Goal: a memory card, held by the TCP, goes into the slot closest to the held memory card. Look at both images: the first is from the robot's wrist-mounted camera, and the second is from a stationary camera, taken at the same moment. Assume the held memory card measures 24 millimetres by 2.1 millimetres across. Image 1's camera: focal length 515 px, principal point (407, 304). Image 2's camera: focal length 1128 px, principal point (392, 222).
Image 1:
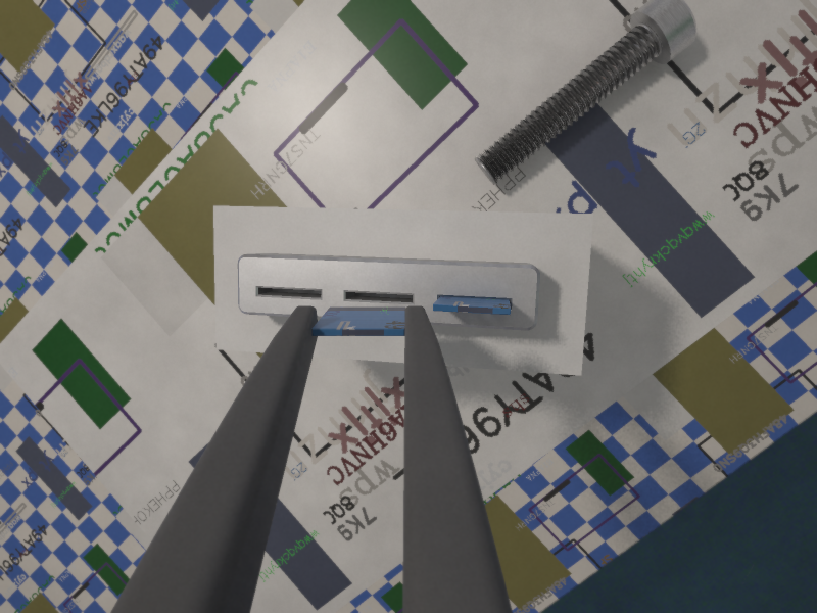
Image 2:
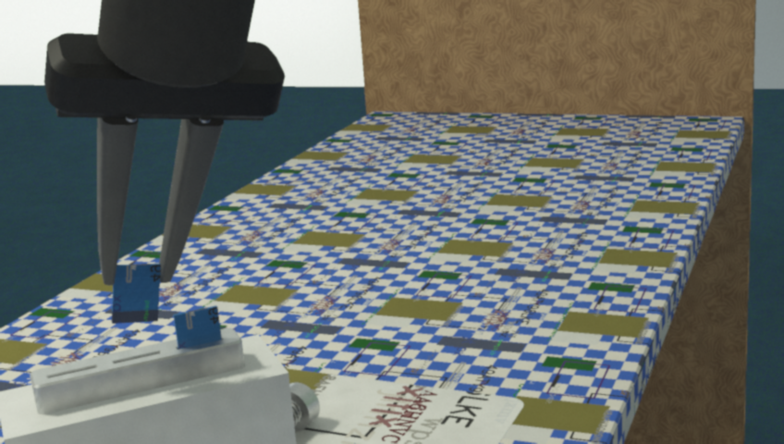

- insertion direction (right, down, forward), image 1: [0.17, -0.12, 0.98]
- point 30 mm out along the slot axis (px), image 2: (129, 304)
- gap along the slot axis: 20.6 mm
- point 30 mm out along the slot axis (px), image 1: (355, 308)
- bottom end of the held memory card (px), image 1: (367, 310)

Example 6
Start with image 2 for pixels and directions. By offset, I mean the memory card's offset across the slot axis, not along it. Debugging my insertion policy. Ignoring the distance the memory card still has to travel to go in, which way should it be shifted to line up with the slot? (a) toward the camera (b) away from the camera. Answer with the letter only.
b

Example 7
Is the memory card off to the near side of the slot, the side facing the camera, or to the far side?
near
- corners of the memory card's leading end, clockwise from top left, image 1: (330, 306), (405, 306), (405, 313), (330, 313)

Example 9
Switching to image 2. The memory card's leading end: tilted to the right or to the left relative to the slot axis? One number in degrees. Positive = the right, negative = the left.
-10
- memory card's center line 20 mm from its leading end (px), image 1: (362, 322)
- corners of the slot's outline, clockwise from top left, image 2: (113, 361), (159, 351), (160, 352), (114, 363)
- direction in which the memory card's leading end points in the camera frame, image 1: [0.00, -0.17, 0.99]
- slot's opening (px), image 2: (137, 357)
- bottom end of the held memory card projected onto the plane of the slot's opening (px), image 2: (140, 357)
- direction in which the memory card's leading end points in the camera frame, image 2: [-0.11, 0.95, 0.28]
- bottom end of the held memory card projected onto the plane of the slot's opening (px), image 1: (381, 302)
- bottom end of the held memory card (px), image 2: (134, 321)
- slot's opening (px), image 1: (378, 297)
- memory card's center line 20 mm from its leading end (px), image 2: (136, 286)
